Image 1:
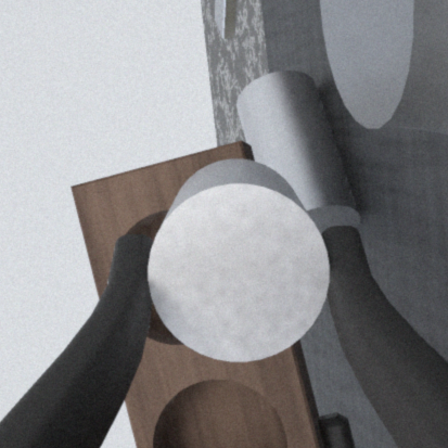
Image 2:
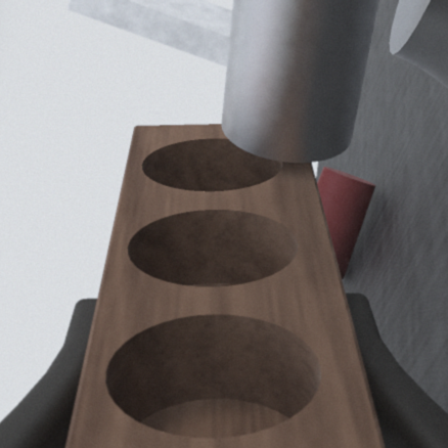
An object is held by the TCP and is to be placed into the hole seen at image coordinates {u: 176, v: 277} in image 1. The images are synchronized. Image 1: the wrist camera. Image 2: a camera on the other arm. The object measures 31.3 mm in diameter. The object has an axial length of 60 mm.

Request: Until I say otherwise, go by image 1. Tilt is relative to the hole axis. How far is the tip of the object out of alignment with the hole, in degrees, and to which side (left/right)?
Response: 8 degrees, left
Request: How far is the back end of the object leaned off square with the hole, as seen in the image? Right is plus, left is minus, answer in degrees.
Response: 8°
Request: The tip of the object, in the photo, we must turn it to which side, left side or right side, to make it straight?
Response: right
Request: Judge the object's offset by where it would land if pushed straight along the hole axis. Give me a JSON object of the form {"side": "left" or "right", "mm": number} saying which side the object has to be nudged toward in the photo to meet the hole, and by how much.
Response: {"side": "left", "mm": 15.2}
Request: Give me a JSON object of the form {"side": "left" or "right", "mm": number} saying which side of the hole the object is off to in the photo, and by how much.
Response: {"side": "right", "mm": 15.2}
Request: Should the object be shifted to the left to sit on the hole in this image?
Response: Yes
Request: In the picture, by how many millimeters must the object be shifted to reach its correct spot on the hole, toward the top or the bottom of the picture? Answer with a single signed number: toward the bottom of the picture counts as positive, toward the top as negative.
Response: +12.5 mm
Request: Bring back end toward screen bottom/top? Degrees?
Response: Toward screen top, 7°
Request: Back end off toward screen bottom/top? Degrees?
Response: Toward screen bottom, 7°
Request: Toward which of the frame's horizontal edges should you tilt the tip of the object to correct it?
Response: Toward the bottom edge
